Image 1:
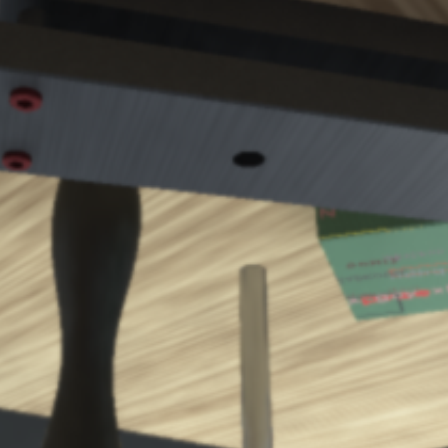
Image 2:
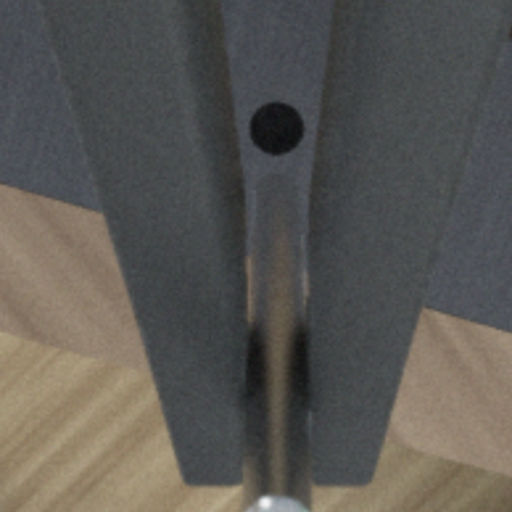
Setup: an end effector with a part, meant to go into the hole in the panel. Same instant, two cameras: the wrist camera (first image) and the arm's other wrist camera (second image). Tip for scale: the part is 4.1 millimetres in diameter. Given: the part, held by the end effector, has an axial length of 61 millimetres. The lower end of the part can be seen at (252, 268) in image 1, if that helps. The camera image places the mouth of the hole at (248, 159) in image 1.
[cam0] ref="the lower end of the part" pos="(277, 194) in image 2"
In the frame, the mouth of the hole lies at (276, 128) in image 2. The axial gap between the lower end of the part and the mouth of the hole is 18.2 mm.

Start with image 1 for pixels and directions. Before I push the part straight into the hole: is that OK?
Yes. It's lined up and straight, so push it straight in.
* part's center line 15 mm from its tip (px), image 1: (255, 369)
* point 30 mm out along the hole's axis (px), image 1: (254, 345)
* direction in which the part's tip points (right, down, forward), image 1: [-0.03, -0.86, 0.51]
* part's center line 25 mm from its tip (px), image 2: (277, 299)
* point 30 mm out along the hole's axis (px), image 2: (277, 234)
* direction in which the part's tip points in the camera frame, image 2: [0.00, -0.39, 0.92]
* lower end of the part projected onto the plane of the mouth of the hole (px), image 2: (276, 133)
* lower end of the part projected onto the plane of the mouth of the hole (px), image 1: (249, 161)
